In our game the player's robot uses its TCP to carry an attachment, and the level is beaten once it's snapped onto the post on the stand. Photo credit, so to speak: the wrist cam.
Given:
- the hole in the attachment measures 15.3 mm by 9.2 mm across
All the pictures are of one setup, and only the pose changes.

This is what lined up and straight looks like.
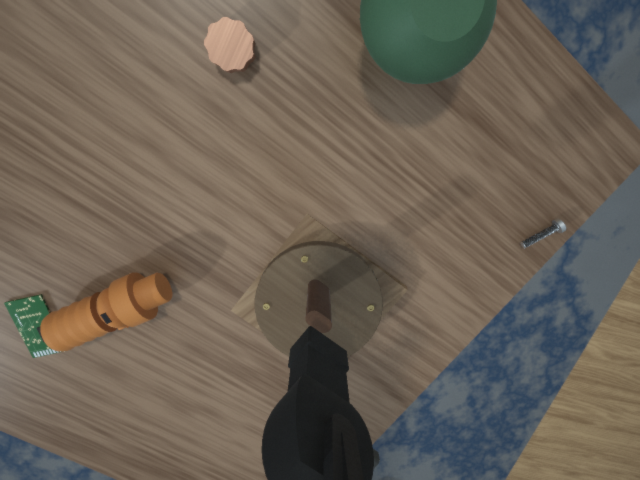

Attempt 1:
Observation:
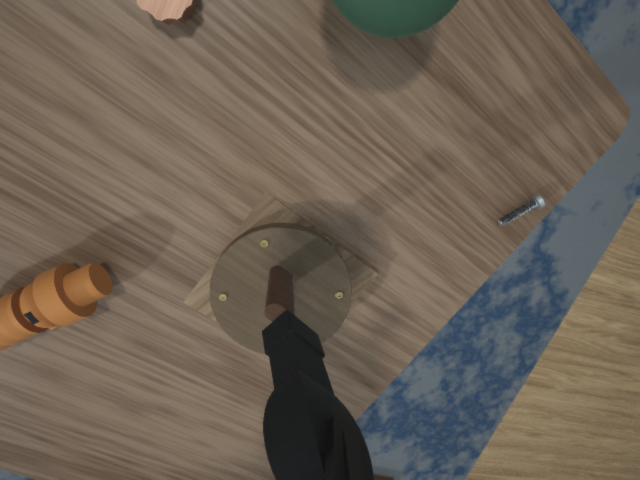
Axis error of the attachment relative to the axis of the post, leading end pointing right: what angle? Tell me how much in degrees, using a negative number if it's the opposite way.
-9
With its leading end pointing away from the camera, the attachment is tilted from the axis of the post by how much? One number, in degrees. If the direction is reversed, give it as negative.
-7
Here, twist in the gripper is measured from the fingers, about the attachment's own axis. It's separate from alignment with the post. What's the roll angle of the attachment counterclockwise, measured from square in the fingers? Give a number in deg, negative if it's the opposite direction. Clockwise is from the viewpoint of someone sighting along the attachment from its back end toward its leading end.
-11
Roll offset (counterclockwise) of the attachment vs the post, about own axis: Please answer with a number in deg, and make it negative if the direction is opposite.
-11
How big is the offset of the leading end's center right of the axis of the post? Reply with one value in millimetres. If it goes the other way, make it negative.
+4.8
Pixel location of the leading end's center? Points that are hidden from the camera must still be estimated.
(290, 333)
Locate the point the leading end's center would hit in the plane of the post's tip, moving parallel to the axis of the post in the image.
(290, 321)
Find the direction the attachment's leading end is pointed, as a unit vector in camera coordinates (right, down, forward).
[-0.23, -0.42, 0.88]

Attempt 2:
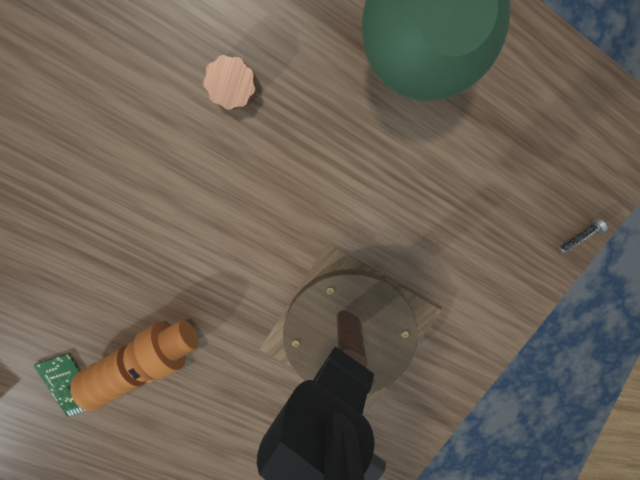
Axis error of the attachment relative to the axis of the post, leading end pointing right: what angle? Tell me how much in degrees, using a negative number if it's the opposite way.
+11
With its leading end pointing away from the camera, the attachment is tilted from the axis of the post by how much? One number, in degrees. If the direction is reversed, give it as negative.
+11
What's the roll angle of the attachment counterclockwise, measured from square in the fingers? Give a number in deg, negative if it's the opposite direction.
+7
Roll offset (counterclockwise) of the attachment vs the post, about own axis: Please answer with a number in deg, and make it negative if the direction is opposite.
0
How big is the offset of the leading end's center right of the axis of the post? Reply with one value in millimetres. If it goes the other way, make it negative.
-3.7
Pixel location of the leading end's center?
(345, 373)
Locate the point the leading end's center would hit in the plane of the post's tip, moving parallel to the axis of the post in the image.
(344, 356)
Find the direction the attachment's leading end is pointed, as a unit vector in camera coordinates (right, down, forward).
[0.22, -0.07, 0.97]

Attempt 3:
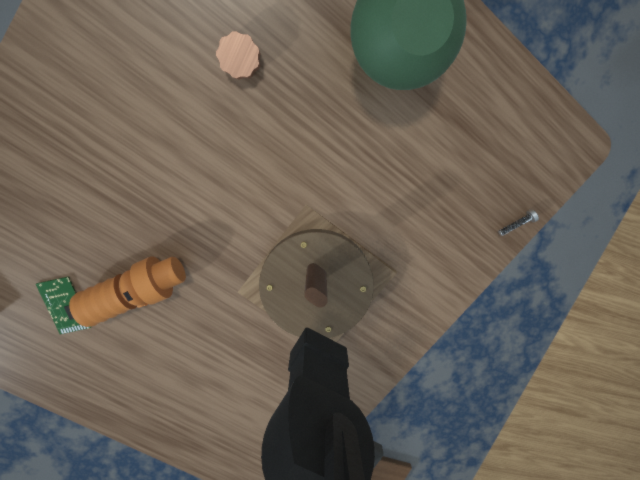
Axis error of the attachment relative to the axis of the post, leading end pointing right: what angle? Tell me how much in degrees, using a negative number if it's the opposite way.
0
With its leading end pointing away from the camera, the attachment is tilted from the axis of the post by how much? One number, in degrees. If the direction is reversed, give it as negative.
0
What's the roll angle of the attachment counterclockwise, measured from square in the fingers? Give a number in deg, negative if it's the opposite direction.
+8
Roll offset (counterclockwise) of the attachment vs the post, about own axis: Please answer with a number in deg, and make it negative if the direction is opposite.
+8
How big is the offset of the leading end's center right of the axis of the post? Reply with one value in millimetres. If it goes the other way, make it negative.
+1.7
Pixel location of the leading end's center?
(318, 350)
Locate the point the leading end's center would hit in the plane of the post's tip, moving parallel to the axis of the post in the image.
(318, 298)
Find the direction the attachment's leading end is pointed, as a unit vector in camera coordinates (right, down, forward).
[-0.01, -0.26, 0.97]

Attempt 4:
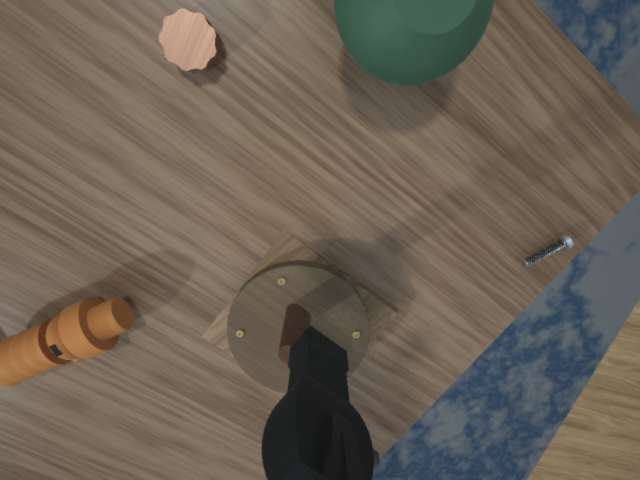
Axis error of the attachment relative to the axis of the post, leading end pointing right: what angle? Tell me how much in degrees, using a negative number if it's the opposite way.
0
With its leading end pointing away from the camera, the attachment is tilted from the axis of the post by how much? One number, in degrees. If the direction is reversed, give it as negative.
0
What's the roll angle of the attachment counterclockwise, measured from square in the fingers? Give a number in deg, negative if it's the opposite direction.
0
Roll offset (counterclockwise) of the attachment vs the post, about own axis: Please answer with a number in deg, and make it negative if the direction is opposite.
0
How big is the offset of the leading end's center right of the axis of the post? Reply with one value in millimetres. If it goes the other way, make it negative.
+11.2
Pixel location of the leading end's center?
(318, 350)
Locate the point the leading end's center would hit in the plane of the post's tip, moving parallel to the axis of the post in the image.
(318, 350)
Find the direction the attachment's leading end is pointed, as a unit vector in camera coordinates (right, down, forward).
[-0.01, -0.26, 0.97]

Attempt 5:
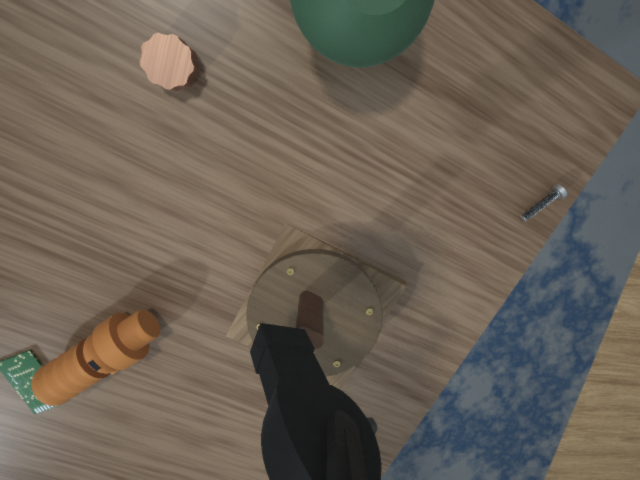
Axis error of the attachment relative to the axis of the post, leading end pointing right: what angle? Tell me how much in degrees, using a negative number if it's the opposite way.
-20
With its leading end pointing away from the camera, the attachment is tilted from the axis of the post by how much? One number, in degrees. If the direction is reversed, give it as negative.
-5
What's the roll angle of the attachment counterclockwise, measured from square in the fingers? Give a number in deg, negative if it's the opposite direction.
+17
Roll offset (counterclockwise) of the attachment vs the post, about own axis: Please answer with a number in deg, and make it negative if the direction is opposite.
+8
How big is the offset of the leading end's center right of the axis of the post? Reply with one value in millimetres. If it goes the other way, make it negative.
-14.0
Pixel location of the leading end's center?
(277, 340)
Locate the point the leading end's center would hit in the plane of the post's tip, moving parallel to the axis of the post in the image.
(281, 323)
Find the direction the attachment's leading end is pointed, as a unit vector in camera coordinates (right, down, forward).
[-0.33, -0.36, 0.87]
